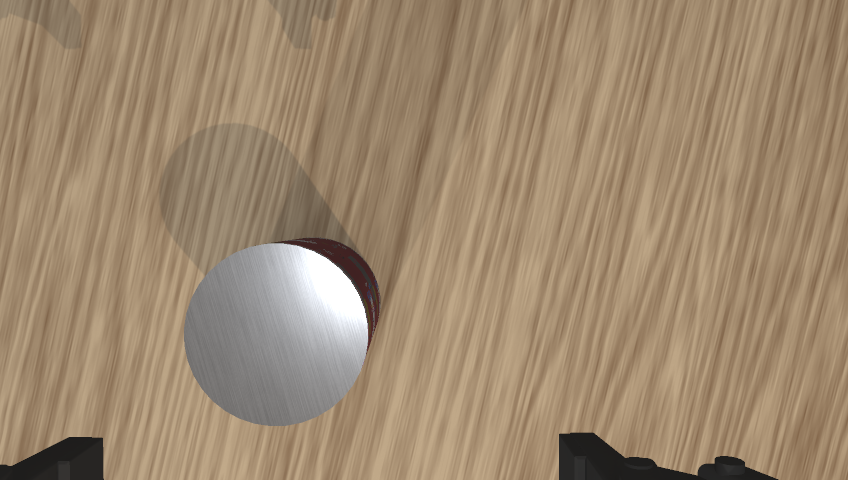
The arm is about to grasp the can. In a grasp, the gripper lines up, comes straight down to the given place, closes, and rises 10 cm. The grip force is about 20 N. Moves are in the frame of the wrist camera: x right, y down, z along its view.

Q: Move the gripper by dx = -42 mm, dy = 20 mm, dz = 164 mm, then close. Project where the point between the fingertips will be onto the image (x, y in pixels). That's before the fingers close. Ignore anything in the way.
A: (287, 388)

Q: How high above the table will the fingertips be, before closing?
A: 84 mm

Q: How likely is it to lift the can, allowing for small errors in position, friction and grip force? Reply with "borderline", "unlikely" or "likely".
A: borderline

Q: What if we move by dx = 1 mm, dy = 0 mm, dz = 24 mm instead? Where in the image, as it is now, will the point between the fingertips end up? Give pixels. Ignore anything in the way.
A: (351, 435)

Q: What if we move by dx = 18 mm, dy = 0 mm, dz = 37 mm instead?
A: (421, 421)

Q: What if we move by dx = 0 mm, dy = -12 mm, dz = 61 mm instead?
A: (361, 356)

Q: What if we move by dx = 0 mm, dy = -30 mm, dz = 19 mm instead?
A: (344, 311)

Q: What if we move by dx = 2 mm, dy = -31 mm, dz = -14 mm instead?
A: (335, 326)
